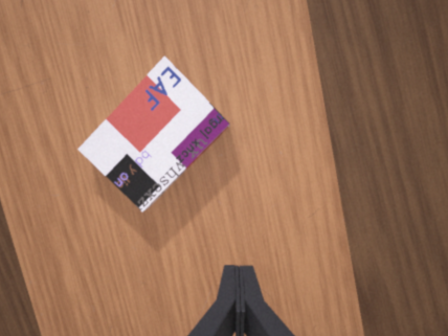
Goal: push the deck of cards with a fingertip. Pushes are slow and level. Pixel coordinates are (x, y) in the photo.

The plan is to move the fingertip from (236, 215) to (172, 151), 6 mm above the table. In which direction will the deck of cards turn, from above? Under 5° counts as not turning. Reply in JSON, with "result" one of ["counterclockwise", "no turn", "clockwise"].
{"result": "no turn"}
